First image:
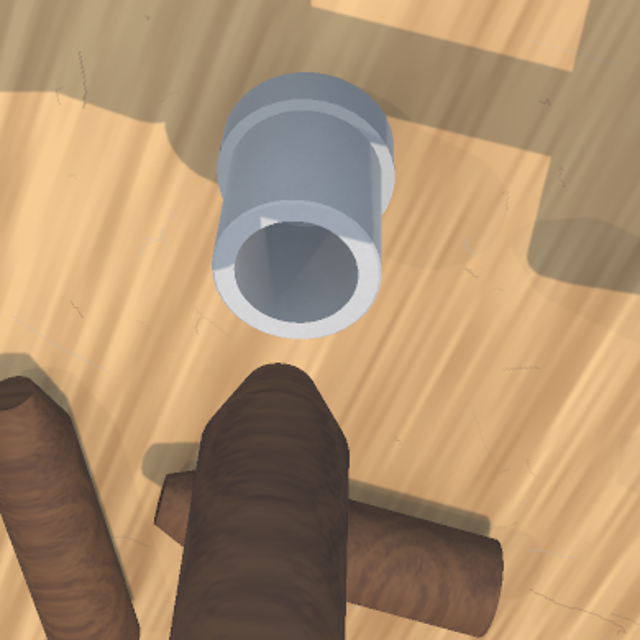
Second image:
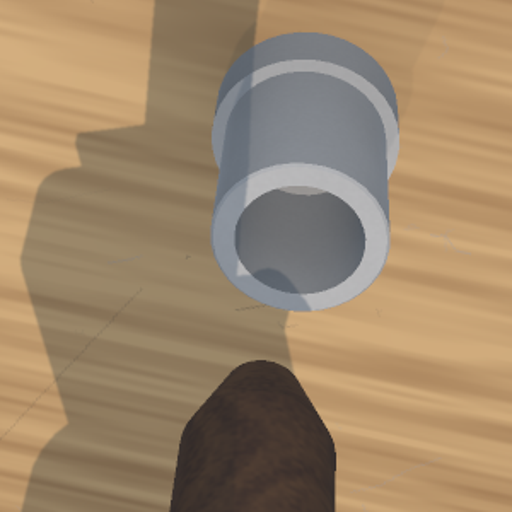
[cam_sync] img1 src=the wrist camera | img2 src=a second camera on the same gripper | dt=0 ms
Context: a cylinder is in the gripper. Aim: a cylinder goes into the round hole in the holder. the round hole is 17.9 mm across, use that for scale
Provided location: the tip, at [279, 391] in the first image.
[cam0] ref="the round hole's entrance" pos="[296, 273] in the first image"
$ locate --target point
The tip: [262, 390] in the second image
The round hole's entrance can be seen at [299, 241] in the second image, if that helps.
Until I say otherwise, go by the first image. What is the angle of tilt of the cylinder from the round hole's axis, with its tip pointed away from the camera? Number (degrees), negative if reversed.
0
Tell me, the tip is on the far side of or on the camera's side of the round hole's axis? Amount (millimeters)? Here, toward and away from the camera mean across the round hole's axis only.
camera's side, 3.5 mm
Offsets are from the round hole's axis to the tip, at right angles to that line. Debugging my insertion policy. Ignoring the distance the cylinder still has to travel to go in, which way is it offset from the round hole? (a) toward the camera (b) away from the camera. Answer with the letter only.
a
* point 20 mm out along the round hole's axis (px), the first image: [287, 365]
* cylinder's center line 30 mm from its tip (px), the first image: [262, 587]
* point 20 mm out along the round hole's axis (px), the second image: [294, 336]
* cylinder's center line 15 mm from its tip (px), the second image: [254, 483]
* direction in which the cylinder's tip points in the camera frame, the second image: [0.08, -0.44, 0.90]
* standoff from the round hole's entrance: 29.2 mm
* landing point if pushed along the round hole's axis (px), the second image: [274, 245]
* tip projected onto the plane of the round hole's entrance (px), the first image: [293, 252]
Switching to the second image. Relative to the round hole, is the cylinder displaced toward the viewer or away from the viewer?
Away from the viewer
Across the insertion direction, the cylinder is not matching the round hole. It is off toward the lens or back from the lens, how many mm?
Back from the lens, 1.0 mm.
